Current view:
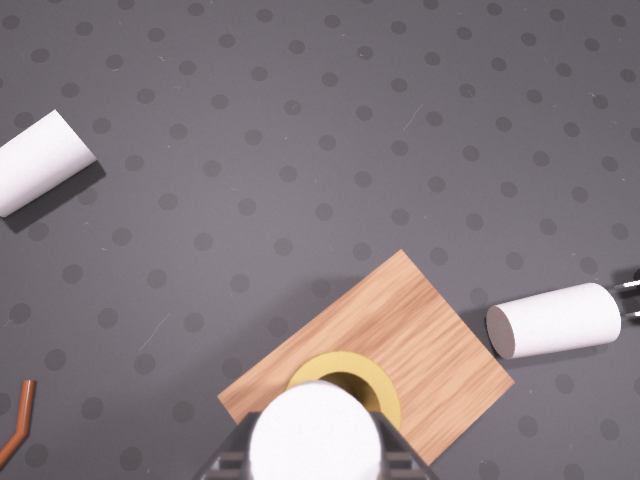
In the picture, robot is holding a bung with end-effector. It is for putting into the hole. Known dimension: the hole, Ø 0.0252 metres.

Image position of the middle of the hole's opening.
[341, 413]

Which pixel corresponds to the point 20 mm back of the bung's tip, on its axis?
[315, 431]

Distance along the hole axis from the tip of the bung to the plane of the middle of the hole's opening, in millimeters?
Unclear from nearly end-on: roughly 0 to 14 mm. A side view would settle it.

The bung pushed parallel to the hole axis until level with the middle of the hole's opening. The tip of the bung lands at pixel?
[313, 416]

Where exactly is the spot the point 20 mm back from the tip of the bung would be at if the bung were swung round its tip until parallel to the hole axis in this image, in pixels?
[321, 426]

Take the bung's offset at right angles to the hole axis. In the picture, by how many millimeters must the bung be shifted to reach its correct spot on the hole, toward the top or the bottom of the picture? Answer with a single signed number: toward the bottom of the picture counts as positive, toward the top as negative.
-0.8 mm

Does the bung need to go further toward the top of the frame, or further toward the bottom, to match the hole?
Further toward the top

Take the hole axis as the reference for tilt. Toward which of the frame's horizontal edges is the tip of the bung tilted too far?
Toward the top edge

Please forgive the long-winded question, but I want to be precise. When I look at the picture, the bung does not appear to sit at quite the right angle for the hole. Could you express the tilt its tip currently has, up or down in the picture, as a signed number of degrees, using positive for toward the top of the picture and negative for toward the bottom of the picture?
+3.1°

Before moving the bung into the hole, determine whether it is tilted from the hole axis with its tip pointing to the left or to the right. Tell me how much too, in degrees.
4.1° right
